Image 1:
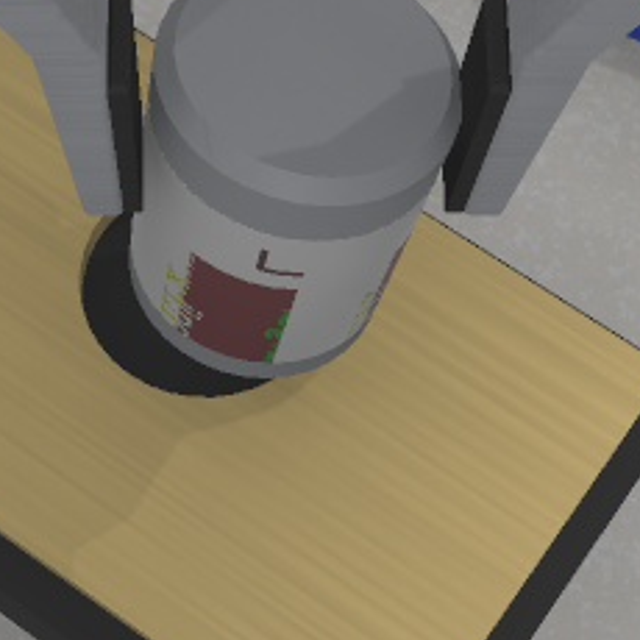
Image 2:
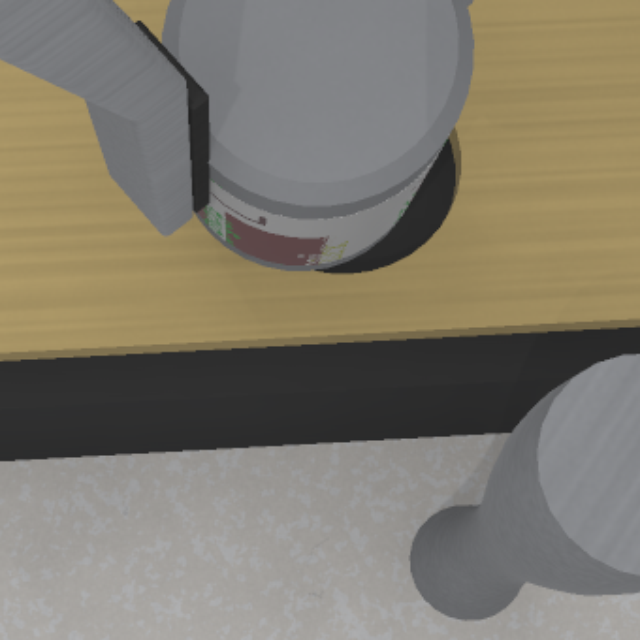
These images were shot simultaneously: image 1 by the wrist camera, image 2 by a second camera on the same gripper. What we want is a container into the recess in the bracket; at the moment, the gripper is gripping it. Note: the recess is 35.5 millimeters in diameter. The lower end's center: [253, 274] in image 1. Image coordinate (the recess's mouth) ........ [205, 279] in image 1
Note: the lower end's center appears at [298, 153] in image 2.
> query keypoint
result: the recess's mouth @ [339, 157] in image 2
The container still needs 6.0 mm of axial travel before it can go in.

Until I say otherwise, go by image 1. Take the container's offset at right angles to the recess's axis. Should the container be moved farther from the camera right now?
Yes
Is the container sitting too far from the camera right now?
No
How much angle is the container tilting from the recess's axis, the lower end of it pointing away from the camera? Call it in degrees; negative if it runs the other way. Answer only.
-6
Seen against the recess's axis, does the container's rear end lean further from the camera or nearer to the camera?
further
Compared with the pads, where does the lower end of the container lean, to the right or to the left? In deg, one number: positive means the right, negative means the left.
-8
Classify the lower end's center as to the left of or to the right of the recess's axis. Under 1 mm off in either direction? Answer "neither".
right
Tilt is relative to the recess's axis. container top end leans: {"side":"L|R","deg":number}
{"side":"R","deg":7}
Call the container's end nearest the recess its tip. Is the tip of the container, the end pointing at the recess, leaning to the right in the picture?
No
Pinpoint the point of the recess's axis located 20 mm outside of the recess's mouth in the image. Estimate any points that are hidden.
[204, 204]
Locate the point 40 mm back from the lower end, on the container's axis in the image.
[314, 61]
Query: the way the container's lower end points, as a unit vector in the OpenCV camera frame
[-0.13, 0.35, 0.93]
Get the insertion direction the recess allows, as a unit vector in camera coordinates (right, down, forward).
[0.00, 0.25, 0.97]
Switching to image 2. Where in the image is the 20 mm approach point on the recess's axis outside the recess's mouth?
[357, 88]
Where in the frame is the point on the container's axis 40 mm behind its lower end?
[318, 44]
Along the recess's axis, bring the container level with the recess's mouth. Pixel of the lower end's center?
[294, 172]
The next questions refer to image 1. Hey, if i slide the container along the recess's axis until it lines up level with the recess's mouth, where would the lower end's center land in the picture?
[251, 294]
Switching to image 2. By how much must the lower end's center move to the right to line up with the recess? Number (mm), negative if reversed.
5.8
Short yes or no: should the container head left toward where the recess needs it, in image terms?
No
